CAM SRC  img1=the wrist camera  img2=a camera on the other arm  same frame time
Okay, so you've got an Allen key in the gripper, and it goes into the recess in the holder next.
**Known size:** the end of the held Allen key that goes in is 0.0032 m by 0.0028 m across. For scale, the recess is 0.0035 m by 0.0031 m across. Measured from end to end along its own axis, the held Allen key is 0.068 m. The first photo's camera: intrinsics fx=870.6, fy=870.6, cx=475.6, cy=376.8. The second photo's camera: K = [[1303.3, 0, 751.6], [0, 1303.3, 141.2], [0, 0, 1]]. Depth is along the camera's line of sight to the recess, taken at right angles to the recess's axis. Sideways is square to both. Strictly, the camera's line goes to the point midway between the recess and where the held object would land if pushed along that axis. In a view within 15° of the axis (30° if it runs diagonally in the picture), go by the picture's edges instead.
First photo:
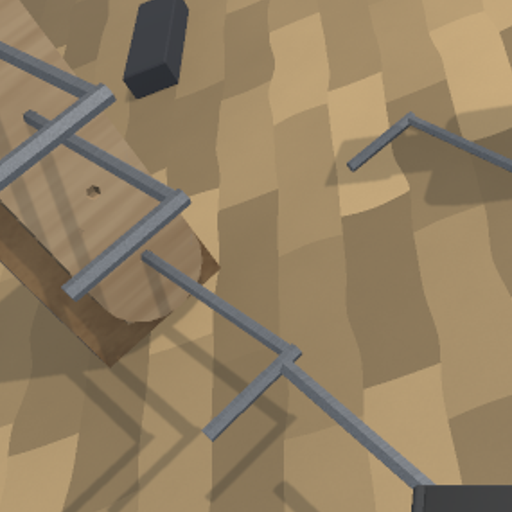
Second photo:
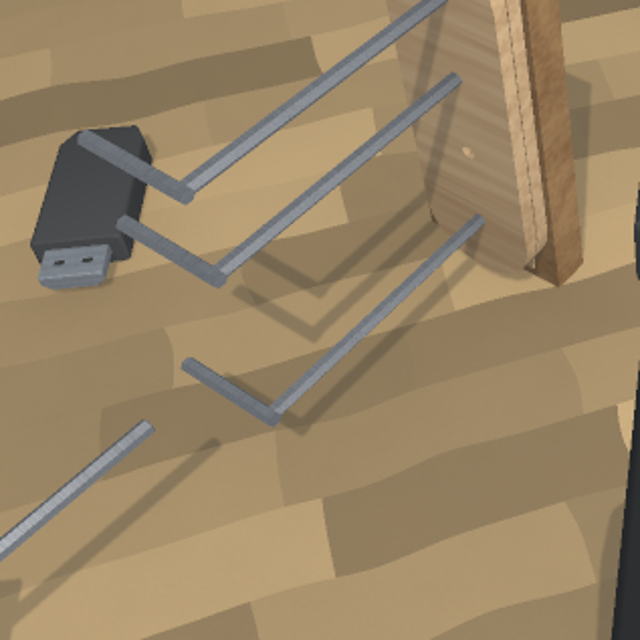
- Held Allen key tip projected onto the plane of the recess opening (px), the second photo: [449, 161]
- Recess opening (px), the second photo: [468, 152]
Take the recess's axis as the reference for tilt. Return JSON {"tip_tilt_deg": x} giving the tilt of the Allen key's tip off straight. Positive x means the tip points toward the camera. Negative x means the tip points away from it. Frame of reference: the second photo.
{"tip_tilt_deg": 4.5}
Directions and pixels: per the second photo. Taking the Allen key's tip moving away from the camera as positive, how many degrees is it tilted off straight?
-4.5°
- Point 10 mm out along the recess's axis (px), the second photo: [436, 180]
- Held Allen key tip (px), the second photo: [149, 424]
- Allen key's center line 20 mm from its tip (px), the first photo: [352, 424]
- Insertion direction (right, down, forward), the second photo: [0.53, -0.58, 0.62]
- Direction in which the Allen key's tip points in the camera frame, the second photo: [0.58, -0.58, 0.56]
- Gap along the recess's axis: 81.0 mm
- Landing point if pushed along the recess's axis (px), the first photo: [89, 229]
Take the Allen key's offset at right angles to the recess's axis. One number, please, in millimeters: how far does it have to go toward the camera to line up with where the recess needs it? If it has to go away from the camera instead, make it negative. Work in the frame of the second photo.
+8.7 mm
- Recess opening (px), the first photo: [93, 192]
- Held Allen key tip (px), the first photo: [286, 367]
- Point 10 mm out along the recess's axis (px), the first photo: [113, 204]
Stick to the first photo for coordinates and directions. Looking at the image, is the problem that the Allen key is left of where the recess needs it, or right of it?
It's left of it.
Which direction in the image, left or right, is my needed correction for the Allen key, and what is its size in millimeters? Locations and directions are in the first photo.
Right, 3.2 mm
